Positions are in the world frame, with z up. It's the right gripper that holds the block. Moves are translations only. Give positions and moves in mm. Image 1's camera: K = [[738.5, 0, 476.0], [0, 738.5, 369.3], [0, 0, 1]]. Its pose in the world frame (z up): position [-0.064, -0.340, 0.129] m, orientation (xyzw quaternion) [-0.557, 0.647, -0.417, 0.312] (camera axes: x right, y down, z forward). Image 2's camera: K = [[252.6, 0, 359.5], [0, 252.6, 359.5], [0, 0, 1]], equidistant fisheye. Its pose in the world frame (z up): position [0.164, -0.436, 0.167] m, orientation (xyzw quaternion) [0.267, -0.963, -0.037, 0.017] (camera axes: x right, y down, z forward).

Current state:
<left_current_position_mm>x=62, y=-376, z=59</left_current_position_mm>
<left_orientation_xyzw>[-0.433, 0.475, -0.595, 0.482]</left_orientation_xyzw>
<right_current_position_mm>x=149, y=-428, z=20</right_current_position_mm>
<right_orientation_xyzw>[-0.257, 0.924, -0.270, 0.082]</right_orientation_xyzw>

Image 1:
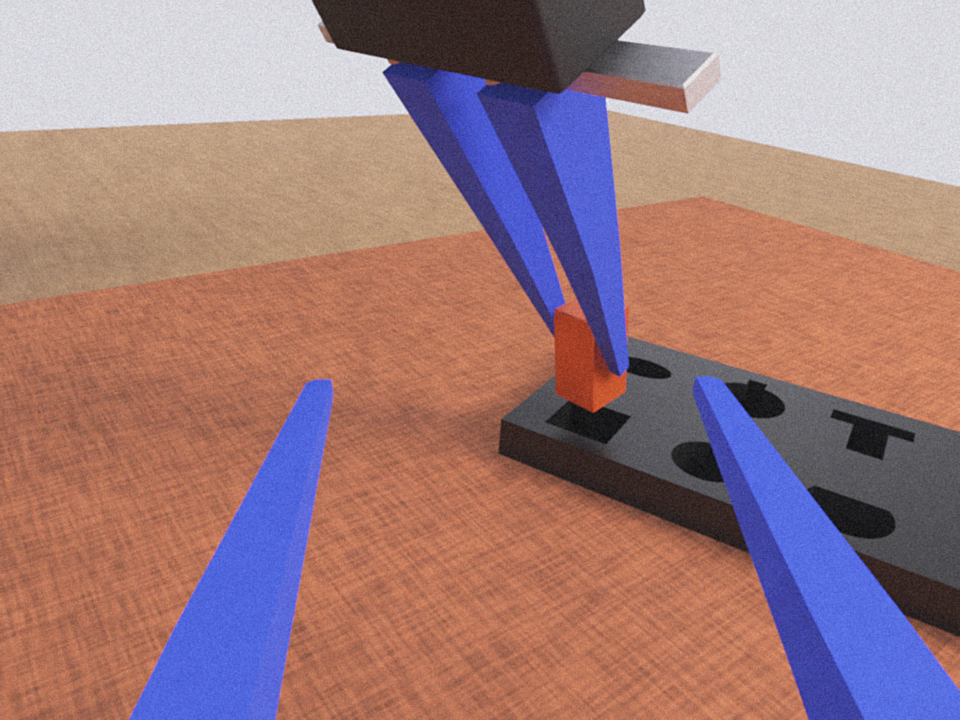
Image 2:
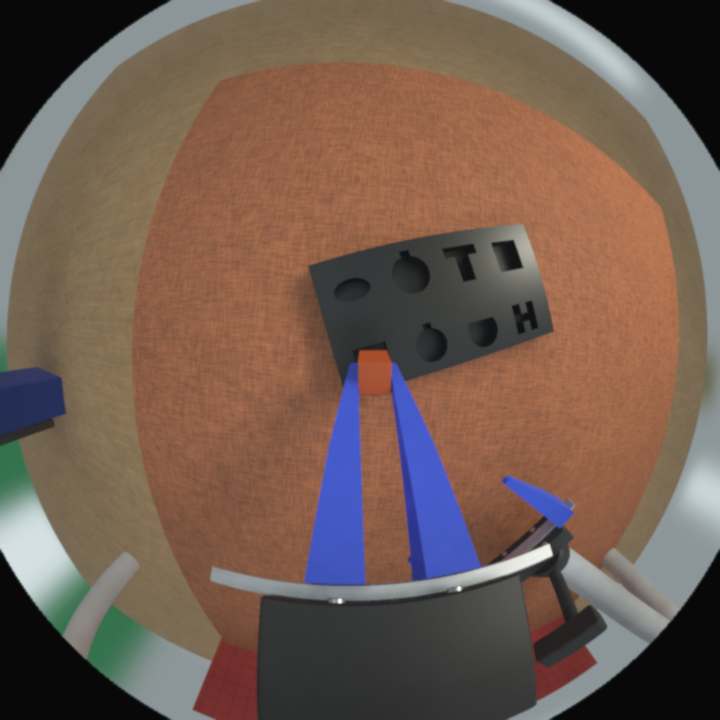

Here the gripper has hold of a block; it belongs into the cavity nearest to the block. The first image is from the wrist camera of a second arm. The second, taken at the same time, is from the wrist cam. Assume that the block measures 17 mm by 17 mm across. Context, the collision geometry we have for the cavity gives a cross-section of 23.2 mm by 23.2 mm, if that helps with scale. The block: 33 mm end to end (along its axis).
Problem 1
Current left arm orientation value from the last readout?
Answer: [-0.433, 0.475, -0.595, 0.482]
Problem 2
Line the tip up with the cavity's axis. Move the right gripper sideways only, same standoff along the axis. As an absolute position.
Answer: x=148, y=-428, z=20
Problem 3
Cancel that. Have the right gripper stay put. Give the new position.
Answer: x=149, y=-428, z=20
